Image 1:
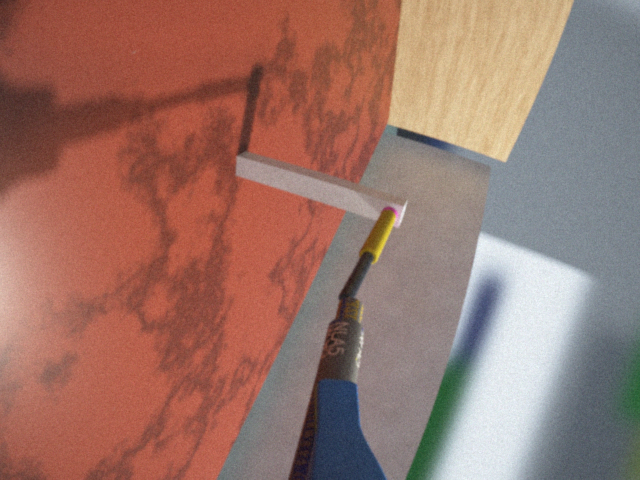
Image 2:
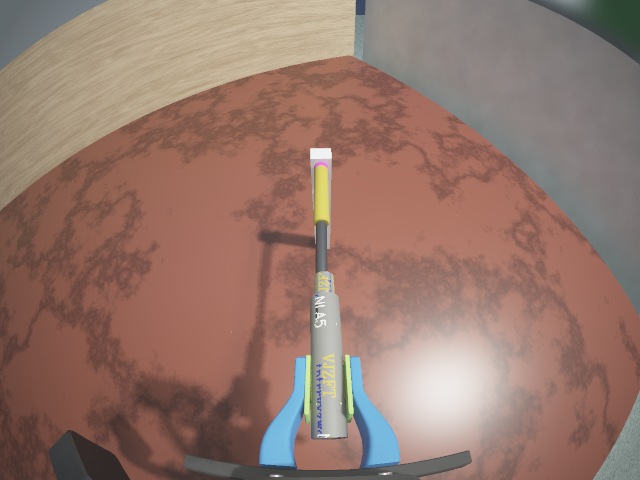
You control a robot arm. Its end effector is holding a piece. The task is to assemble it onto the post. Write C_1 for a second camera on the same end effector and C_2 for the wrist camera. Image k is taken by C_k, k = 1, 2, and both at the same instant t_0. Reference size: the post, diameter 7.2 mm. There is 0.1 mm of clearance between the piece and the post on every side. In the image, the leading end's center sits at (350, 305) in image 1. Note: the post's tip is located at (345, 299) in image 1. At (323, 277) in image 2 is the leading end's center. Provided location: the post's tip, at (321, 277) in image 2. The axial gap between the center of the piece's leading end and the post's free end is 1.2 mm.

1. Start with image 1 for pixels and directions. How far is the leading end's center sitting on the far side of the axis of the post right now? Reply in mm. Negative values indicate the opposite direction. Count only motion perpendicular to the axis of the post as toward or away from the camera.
0.8
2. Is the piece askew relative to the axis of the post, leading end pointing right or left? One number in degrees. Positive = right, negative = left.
-11
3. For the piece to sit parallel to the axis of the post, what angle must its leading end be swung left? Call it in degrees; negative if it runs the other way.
-11
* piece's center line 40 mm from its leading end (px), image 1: (336, 376)
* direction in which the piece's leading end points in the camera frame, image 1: [0.19, -0.54, 0.82]
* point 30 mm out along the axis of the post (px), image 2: (321, 327)
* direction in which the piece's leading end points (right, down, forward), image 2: [-0.02, -0.71, 0.71]
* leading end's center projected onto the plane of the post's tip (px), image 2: (323, 275)
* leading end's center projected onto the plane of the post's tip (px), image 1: (351, 304)
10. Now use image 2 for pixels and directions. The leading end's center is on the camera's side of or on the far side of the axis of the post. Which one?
camera's side
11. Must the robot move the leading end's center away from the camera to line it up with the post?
yes
